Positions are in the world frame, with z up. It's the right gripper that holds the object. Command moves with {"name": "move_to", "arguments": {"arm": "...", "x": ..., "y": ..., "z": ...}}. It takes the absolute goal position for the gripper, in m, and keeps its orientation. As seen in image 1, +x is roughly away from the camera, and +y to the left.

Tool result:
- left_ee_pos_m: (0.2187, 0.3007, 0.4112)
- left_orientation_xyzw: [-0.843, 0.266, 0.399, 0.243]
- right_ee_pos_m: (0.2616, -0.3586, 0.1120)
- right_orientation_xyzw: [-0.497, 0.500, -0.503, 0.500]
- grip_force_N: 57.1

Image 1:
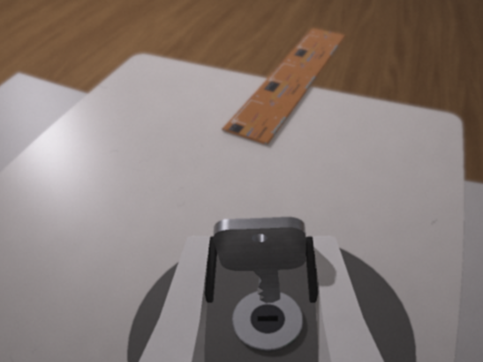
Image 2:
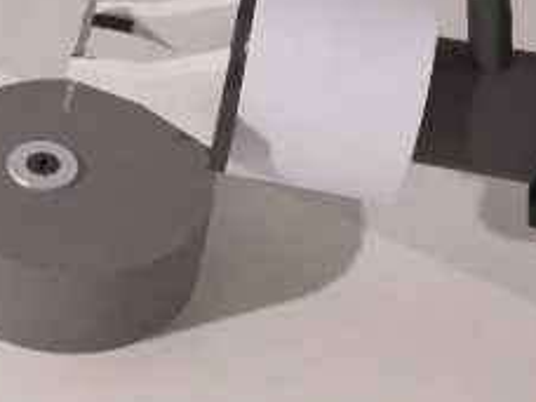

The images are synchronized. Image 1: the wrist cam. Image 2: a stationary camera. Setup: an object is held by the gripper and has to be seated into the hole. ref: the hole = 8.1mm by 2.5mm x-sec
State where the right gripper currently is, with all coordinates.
(0.2616, -0.3586, 0.1120)
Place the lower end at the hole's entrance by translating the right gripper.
{"name": "move_to", "arguments": {"arm": "right", "x": 0.2677, "y": -0.3585, "z": 0.0843}}
